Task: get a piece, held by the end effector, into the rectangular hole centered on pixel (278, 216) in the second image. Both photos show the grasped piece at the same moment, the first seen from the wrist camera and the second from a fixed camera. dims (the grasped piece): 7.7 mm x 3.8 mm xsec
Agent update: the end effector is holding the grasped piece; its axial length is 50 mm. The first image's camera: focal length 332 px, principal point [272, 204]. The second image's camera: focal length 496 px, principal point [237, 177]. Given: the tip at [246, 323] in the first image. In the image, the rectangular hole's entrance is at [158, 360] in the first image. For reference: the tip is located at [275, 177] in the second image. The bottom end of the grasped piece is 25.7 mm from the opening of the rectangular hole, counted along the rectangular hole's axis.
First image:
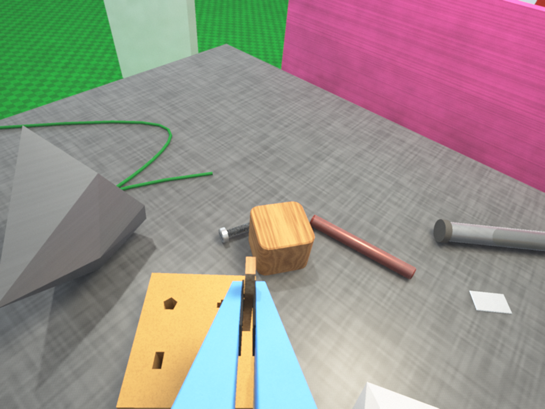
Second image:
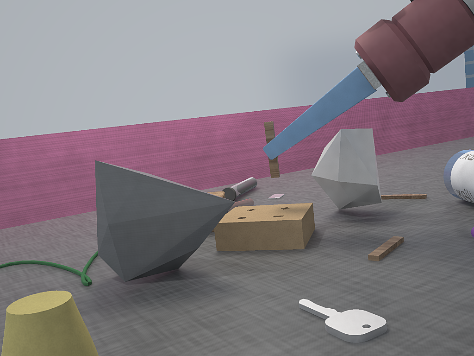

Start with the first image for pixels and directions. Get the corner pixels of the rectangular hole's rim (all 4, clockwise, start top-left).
[155, 351], [164, 351], [161, 369], [151, 369]
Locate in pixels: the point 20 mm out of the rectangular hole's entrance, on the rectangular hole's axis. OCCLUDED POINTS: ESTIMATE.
[151, 345]
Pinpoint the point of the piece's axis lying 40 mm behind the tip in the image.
[249, 278]
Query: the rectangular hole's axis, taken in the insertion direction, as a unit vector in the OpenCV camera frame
[-0.09, 0.68, 0.73]
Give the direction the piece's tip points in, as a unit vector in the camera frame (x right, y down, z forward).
[-0.09, 0.70, 0.71]
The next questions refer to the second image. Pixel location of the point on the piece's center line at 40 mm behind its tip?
[269, 132]
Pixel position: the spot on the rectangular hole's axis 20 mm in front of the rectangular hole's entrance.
[276, 192]
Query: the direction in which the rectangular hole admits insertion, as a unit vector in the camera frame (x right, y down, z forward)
[0.11, 0.99, 0.13]
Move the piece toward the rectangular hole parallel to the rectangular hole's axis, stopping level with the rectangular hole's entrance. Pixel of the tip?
[278, 205]
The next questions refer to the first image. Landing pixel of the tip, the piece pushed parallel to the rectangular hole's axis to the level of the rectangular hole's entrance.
[245, 343]
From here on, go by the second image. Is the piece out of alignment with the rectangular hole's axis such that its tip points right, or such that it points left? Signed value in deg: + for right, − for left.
1
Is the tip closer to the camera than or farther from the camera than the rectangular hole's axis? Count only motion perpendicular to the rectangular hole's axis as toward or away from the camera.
farther
